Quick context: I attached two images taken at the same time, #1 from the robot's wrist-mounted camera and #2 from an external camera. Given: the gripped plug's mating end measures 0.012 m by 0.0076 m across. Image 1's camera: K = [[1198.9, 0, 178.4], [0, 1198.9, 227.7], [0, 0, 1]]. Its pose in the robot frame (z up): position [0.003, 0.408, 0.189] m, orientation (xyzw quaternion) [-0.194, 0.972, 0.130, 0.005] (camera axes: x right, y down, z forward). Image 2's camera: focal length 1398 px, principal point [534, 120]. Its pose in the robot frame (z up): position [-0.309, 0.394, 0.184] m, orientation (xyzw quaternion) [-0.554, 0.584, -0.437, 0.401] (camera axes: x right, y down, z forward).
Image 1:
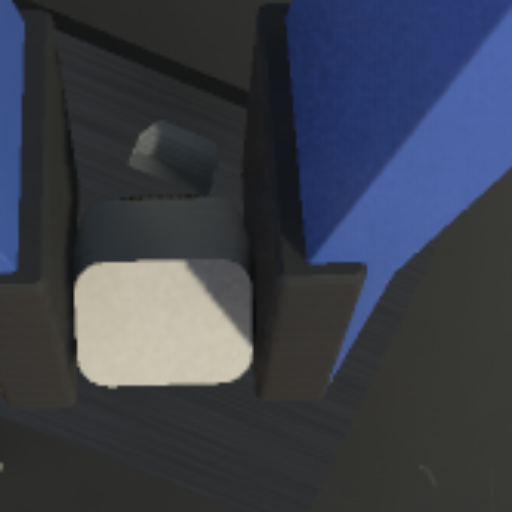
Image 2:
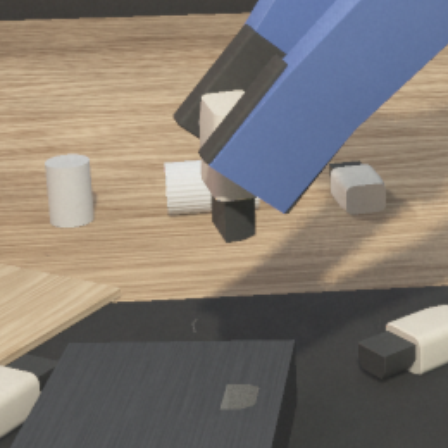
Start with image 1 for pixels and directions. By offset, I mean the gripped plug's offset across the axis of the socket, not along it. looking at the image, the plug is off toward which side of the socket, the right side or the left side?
the right side

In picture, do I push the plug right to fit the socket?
No

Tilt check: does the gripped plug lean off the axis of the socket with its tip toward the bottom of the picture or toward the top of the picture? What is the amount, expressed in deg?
0°

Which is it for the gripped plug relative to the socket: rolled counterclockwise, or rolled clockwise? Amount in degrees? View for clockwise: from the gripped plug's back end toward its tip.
counterclockwise, 24°

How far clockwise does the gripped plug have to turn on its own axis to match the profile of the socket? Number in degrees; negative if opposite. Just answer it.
24
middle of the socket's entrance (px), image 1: [177, 156]
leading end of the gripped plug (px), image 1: [161, 228]
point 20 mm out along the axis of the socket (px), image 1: [168, 186]
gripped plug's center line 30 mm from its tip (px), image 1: [163, 316]
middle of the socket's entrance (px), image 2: [240, 396]
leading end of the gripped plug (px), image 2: [234, 230]
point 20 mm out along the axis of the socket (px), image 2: [236, 321]
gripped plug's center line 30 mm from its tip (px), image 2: [231, 110]
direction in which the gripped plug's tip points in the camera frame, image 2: [-0.06, 0.93, 0.36]
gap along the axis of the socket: 43.5 mm
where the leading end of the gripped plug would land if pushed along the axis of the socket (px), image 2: [243, 397]
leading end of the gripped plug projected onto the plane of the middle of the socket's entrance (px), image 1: [183, 153]

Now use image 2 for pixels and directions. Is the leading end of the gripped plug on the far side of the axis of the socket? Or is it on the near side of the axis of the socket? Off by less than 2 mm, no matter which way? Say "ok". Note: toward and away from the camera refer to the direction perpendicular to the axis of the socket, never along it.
ok
